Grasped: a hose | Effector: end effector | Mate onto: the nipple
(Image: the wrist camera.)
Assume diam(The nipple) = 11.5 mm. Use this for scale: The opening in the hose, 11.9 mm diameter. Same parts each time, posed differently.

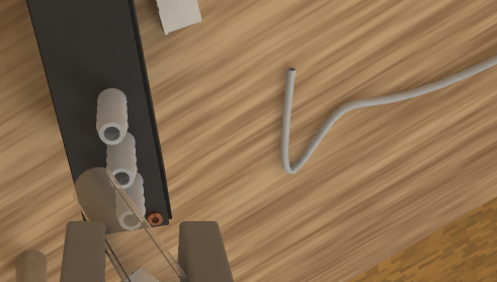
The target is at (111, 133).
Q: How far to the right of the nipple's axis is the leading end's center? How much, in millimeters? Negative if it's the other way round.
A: -6
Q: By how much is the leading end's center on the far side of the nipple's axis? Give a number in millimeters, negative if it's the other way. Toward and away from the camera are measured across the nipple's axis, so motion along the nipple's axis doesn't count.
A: 13
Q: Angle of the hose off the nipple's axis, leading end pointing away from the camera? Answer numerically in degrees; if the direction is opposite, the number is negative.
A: 1
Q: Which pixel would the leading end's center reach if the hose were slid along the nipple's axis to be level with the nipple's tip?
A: (94, 164)

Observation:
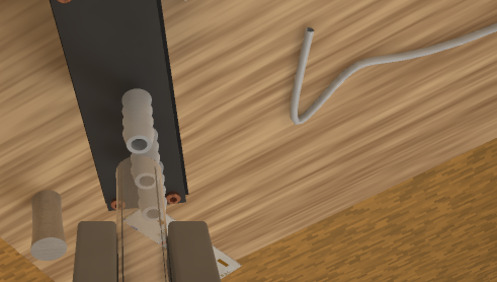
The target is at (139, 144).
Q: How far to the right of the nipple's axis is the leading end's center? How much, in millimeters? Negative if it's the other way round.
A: -1
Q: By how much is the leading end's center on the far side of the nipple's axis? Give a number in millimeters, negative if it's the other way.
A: 2
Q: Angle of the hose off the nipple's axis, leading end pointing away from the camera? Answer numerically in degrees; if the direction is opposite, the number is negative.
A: 3
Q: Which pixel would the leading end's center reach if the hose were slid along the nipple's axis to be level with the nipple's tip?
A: (137, 148)

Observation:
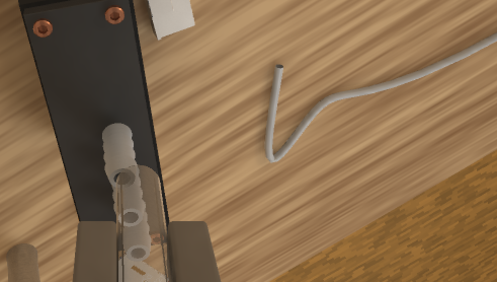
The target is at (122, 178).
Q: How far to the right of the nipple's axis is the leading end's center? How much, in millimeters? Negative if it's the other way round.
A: 5
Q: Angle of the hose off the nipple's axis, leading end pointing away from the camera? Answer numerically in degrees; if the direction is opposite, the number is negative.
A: 9
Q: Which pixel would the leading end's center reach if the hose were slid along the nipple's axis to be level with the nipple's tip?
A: (137, 177)

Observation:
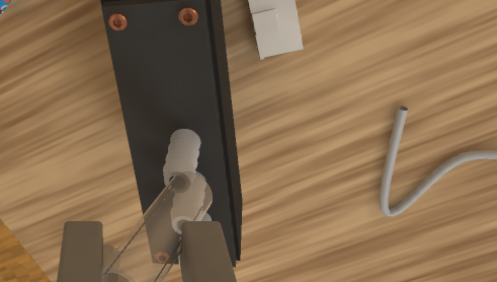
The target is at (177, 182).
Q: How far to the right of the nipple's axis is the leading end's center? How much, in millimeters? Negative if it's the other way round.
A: 5
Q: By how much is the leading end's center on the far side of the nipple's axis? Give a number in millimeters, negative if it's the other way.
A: 1
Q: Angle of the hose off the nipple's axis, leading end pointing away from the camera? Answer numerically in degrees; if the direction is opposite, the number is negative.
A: 6
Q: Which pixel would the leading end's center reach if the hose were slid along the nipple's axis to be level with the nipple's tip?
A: (191, 187)

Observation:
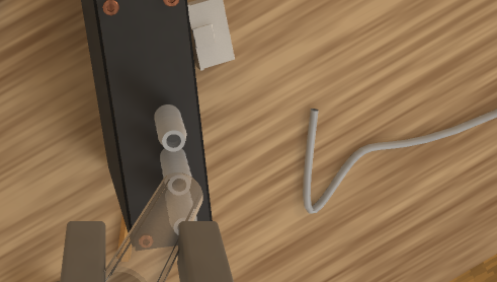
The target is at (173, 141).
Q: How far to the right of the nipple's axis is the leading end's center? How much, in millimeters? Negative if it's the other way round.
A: -2
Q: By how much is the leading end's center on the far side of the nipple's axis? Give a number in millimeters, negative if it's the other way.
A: 5
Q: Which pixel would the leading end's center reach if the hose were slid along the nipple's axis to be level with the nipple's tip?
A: (172, 154)

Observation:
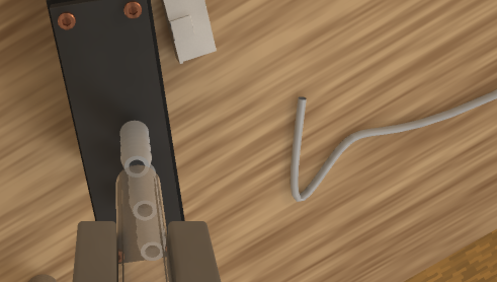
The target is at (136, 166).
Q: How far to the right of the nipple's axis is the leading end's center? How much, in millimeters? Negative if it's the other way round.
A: 0
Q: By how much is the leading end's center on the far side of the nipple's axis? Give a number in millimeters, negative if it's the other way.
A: 0
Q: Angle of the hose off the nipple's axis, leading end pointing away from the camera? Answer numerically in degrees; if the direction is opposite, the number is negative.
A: 0
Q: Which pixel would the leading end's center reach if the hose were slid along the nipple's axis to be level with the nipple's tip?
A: (136, 166)

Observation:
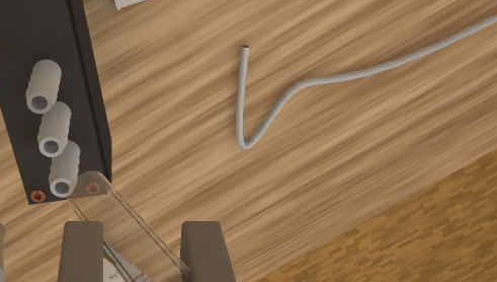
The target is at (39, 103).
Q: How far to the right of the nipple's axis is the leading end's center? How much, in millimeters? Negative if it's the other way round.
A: 21
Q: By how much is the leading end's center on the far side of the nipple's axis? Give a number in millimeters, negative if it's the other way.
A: 18
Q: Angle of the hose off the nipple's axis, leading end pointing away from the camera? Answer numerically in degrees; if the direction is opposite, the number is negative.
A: 10
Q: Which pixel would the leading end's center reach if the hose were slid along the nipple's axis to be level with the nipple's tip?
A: (89, 151)

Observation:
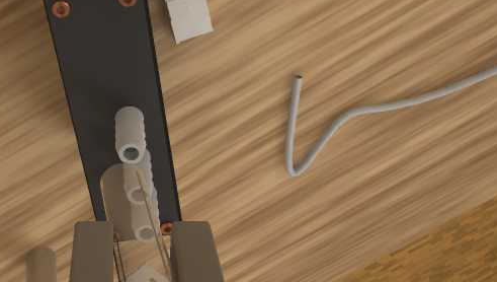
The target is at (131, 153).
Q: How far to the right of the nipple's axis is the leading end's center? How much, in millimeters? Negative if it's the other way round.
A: -3
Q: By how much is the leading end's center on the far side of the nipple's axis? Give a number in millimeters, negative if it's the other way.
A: 1
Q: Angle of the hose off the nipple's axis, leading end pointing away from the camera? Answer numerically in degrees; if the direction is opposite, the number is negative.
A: 1
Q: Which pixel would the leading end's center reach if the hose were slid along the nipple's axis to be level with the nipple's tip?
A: (121, 155)
